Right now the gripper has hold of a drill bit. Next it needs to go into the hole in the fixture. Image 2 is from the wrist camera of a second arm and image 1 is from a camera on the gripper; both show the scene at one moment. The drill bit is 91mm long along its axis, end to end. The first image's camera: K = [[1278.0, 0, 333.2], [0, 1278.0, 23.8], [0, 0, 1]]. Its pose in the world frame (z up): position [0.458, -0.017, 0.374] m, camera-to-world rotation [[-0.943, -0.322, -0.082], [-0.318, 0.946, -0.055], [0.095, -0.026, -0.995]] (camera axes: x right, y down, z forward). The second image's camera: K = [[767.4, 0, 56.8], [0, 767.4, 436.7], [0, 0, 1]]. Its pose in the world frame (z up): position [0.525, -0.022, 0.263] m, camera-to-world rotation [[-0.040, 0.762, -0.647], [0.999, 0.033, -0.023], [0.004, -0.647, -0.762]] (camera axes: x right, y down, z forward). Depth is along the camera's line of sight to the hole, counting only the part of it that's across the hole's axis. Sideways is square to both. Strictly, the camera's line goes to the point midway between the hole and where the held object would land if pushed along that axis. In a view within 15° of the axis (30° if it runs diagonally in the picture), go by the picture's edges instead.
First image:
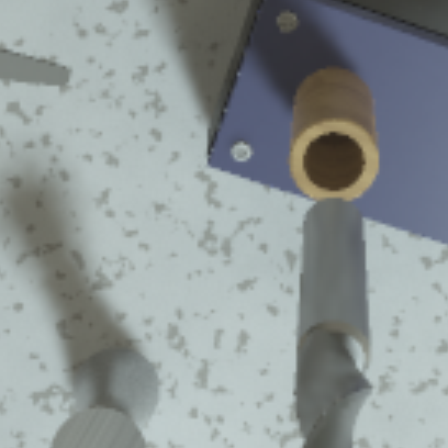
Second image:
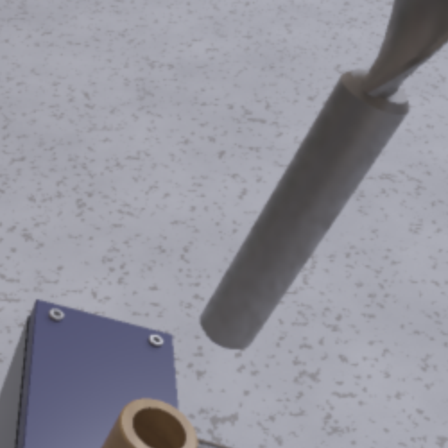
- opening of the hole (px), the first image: [333, 161]
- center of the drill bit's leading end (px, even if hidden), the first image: [333, 222]
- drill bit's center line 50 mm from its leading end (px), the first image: [333, 398]
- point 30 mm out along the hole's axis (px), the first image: [333, 233]
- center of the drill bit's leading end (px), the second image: [223, 332]
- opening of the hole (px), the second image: [159, 429]
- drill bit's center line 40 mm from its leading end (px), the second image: [374, 93]
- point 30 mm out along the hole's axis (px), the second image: [236, 307]
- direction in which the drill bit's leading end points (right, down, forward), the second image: [-0.29, 0.61, 0.74]
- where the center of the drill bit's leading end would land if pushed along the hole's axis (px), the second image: [162, 429]
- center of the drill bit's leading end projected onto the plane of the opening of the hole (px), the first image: [333, 165]

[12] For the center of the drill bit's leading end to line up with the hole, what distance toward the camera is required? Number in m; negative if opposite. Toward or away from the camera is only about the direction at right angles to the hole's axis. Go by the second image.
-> 0.000
